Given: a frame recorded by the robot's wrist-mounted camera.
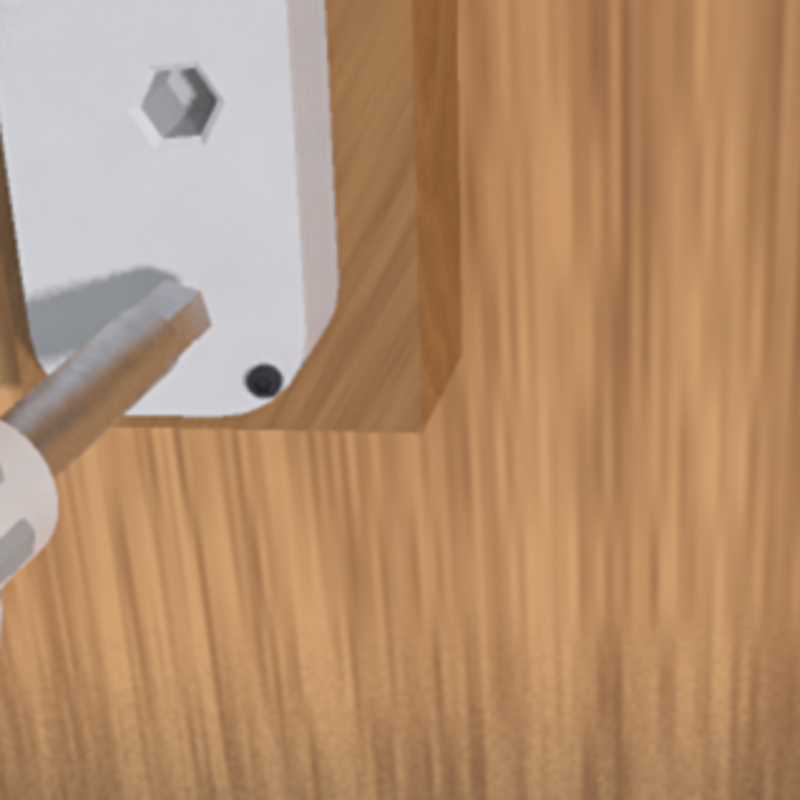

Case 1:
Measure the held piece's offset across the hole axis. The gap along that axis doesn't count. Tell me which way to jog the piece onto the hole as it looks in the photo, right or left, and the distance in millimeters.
Left, 8 millimeters

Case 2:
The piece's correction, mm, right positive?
-8 mm

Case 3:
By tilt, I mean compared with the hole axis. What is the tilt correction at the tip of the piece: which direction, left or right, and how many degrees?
Left, 7°

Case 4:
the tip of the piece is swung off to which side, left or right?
right

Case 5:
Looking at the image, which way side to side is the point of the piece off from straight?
Right

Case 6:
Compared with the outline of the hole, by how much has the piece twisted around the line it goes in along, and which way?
Clockwise, 17°.

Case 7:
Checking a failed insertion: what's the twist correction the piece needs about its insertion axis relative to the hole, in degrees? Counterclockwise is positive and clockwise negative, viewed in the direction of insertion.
17°

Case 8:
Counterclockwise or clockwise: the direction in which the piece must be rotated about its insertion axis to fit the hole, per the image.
counterclockwise

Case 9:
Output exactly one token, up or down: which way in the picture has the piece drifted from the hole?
down

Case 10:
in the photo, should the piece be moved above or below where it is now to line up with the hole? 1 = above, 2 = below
1

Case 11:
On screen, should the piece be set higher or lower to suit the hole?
higher
